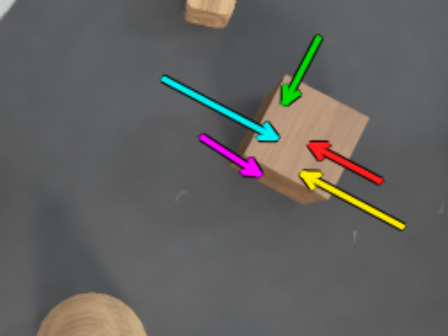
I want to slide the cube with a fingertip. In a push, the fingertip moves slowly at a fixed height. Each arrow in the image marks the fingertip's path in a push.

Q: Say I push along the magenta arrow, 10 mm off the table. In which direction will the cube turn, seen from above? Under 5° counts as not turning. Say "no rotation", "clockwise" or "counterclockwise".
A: counterclockwise
